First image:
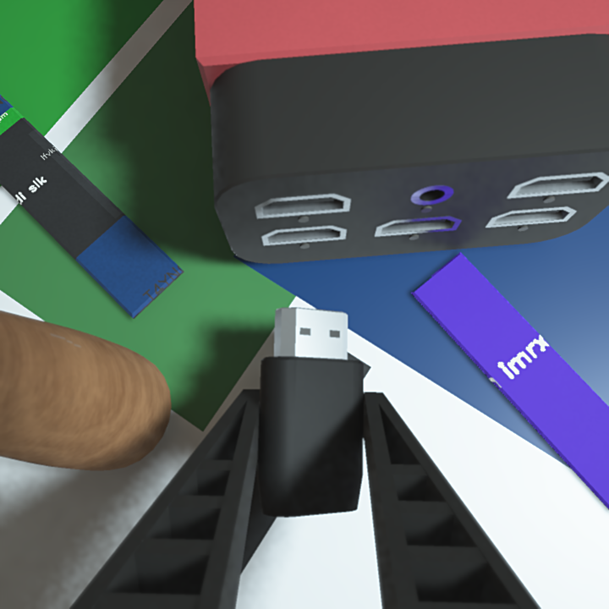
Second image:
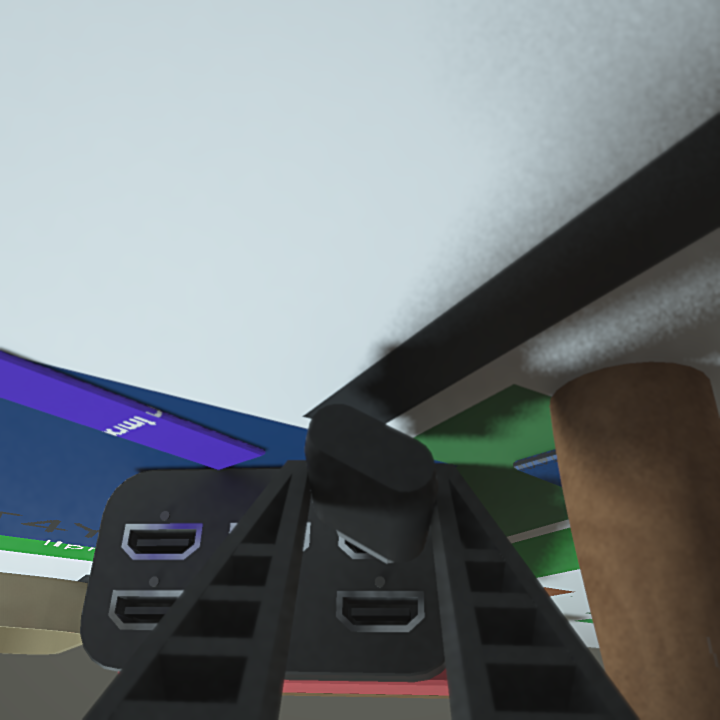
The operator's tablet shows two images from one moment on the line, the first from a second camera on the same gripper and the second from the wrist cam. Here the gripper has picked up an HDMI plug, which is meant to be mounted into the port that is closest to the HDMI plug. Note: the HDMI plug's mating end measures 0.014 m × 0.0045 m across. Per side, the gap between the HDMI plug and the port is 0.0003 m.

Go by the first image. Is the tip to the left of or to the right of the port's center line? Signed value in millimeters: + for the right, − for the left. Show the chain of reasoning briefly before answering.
Tip at (314, 310), port at (304, 235)
Gap along the axis ≈ 16.8 mm
Pushed straight in, it lands at (307, 227)
Its miss has a component of 3.8 px to the right
Scale that way ≈ 5.07 px/mm
Offset = 3.8 / 5.07 = 0.7 mm
So: 0.7

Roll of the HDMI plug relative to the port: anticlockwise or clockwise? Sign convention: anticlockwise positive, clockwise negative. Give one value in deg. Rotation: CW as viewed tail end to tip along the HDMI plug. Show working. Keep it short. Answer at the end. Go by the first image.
Across its tip, its midline runs from (280, 307) to (346, 314)
Matched to the port, that would run from (276, 310) to (352, 311)
So it's rolled about 29° clockwise
So: -29

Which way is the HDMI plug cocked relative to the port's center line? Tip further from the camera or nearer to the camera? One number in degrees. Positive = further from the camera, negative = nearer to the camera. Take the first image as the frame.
-6

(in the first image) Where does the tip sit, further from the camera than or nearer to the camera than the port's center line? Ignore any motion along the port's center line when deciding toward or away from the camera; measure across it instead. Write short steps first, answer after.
The first image: tip at (314, 310), port at (304, 235)
The second image: tip at (368, 539), port at (380, 540)
Let g be the gap along the axis, d the offset away from the first image's camera, and s the offset to the right in the first image
s ≈ 0.7 mm
In the first image it looks 14.1 mm out along the axis: 0.92 g + 0.38 d = 14.1
In the second image it looks 0.9 mm out along the axis: 0.24 g + 0.92 d + 0.3 s = 0.9
Solving: g = 16.8 mm, d = -3.6 mm
So: Nearer

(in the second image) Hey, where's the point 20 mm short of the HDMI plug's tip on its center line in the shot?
(369, 493)

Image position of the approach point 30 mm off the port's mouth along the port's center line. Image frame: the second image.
(365, 495)

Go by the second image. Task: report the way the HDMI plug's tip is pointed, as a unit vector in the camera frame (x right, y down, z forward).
[0.00, 0.57, 0.82]

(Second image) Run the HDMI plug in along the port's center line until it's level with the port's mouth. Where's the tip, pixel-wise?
(376, 559)
